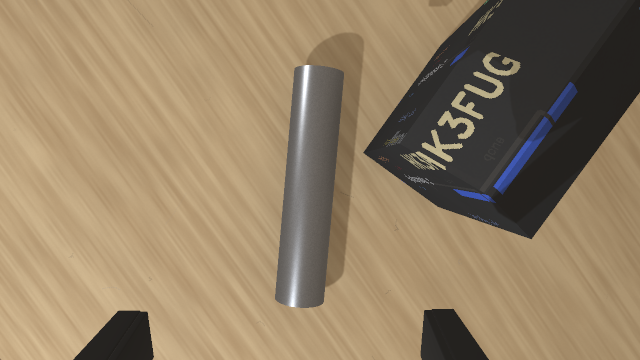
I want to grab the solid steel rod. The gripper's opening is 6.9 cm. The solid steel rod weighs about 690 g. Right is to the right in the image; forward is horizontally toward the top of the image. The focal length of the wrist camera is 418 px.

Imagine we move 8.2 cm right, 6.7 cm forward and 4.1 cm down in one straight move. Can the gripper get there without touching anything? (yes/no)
no

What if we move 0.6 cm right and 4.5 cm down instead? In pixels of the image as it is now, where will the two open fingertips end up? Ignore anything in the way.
(216, 283) and (406, 282)

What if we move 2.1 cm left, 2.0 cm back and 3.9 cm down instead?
(134, 345) and (332, 343)

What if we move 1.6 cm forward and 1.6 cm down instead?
(171, 259) and (408, 258)
